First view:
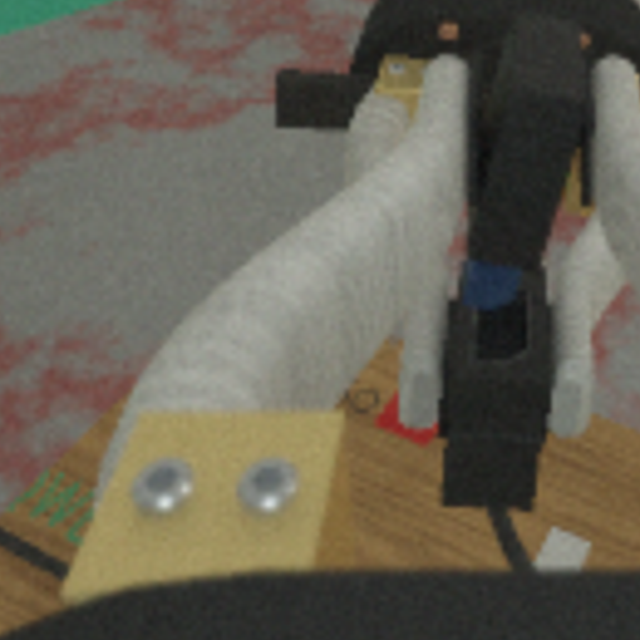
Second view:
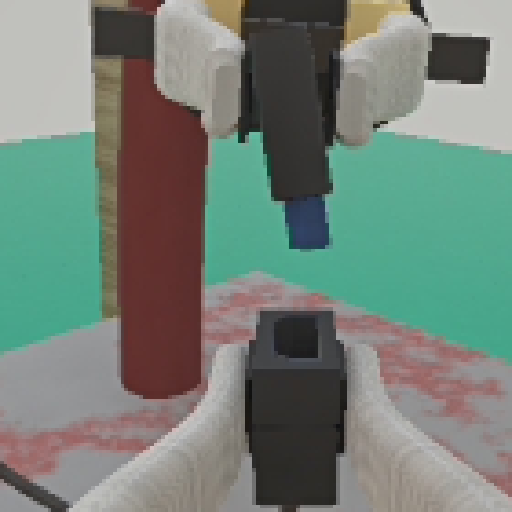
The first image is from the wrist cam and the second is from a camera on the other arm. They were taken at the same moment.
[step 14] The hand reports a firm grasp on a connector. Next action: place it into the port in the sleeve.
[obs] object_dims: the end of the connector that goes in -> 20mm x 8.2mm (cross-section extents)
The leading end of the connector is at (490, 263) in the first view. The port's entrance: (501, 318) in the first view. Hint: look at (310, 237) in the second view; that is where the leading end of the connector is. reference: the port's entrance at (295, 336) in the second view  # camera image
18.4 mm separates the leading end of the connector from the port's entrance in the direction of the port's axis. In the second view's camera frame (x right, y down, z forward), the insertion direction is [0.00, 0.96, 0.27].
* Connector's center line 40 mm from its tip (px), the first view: (547, 65)
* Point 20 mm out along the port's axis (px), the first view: (509, 226)
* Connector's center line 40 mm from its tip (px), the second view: (280, 41)
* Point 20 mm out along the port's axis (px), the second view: (295, 242)
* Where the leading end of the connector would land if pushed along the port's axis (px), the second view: (309, 320)
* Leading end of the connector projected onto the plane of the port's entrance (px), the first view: (483, 351)

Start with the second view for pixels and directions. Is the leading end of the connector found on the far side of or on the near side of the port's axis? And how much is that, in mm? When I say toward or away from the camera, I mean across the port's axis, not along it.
Far side, 8.0 mm

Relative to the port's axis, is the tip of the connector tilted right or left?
Right

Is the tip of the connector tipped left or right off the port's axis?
Right

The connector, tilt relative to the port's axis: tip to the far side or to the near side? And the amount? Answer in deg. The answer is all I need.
Near side, 3.6°

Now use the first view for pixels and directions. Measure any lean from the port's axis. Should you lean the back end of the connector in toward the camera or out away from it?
away

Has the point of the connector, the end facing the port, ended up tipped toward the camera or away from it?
Away from it
